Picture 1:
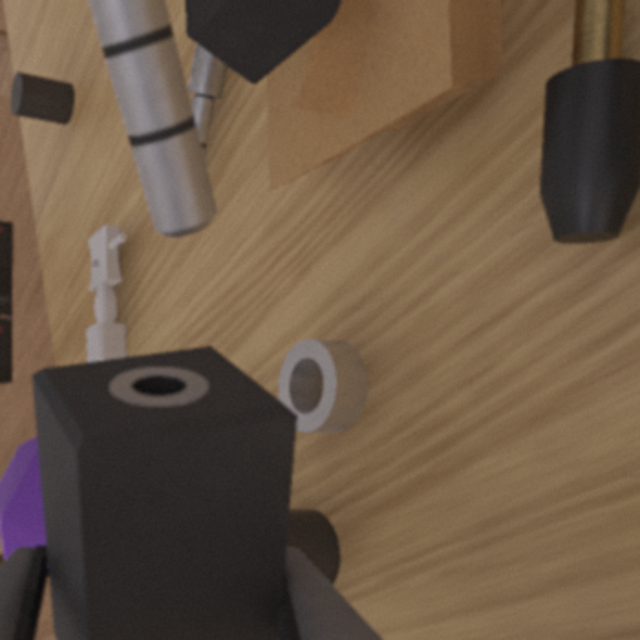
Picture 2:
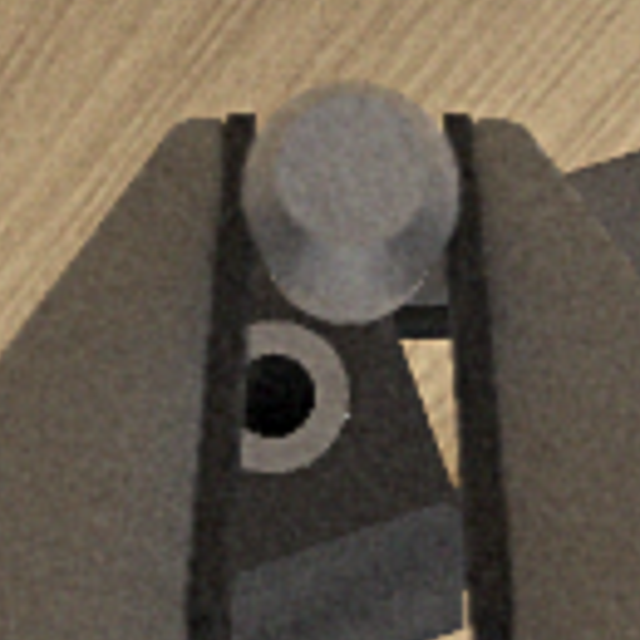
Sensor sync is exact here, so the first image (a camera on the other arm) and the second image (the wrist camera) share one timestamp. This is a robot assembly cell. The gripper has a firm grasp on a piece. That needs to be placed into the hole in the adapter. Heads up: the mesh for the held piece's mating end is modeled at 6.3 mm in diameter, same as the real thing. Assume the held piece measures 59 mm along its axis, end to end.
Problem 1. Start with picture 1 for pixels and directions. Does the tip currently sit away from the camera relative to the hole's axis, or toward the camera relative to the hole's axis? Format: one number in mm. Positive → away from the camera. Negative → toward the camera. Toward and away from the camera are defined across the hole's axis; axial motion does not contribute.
-6.4

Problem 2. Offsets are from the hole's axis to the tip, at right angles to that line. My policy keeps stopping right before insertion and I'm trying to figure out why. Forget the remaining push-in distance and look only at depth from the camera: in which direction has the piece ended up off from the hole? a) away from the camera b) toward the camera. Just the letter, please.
b

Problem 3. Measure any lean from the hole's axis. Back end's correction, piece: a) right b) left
a

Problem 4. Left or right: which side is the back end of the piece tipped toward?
Left

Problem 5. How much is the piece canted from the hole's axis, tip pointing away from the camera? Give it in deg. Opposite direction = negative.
+4

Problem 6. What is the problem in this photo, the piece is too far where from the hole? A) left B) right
B

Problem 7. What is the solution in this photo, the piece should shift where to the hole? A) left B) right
A

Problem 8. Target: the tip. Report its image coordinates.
(188, 229)

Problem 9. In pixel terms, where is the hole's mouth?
(159, 385)

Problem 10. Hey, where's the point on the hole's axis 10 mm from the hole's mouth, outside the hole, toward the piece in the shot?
(158, 302)

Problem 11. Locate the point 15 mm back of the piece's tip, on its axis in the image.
(144, 65)

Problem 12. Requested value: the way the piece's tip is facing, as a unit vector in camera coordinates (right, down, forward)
[0.28, 0.83, 0.48]

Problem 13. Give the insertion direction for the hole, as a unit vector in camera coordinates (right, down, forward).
[0.01, 0.89, 0.45]

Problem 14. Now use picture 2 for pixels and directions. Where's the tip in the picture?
(345, 271)

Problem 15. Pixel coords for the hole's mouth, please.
(273, 395)

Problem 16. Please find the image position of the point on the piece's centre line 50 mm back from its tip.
(350, 192)

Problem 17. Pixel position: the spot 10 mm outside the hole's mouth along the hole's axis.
(262, 354)

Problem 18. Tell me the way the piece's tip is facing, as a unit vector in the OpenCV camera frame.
[0.03, 0.30, 0.95]

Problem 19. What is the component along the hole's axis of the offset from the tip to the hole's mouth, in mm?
19.4 mm

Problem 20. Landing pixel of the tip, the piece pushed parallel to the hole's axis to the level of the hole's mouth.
(358, 359)

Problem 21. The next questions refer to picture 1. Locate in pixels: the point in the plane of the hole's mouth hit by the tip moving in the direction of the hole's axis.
(186, 408)
